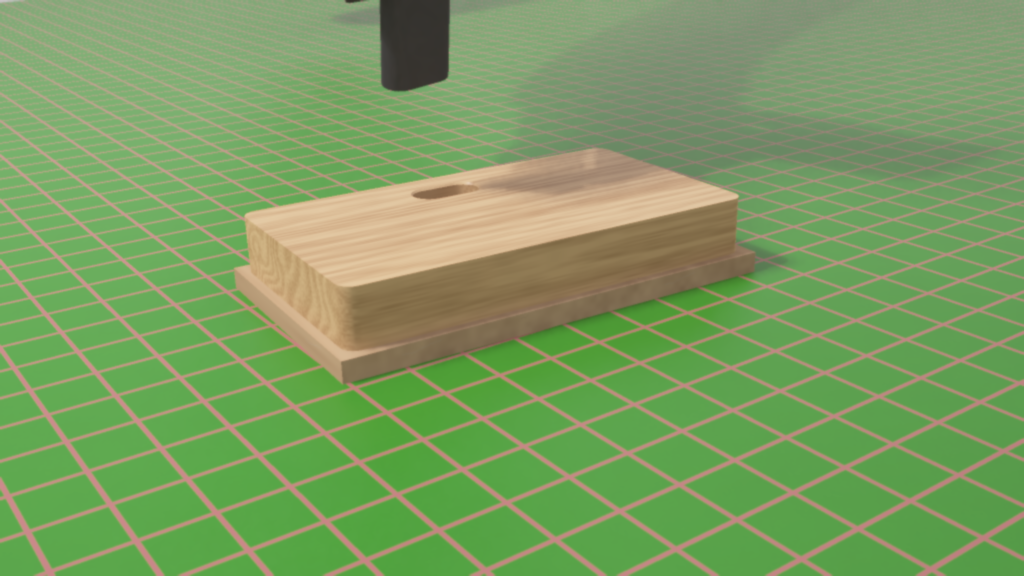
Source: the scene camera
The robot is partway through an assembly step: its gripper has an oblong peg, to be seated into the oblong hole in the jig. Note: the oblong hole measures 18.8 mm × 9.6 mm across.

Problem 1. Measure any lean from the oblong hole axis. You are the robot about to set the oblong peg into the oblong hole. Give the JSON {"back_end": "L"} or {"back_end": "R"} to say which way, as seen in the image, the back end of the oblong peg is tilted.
{"back_end": "R"}
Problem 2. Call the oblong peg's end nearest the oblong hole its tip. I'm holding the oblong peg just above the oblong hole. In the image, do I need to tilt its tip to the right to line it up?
Yes
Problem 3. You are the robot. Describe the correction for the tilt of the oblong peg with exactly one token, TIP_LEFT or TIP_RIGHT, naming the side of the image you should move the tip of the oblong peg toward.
TIP_RIGHT
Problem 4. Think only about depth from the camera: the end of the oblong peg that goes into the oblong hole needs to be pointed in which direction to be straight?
Toward the camera
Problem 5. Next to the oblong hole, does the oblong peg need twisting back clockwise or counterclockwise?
clockwise
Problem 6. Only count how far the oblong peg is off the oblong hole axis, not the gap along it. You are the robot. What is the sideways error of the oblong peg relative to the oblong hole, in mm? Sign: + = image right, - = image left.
-6.6 mm
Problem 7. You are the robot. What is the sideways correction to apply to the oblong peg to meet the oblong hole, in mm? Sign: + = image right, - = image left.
+6.6 mm
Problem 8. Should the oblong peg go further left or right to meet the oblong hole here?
right
